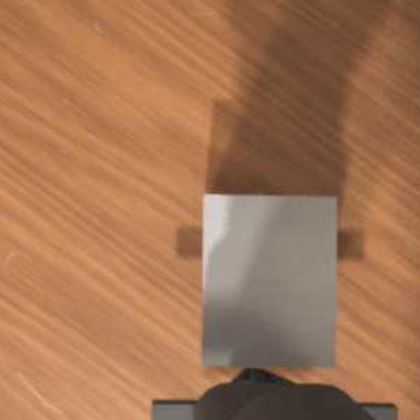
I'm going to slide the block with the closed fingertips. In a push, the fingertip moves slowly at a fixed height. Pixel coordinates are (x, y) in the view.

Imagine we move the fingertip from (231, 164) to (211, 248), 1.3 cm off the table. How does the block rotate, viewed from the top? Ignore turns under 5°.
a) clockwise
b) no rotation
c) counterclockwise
c
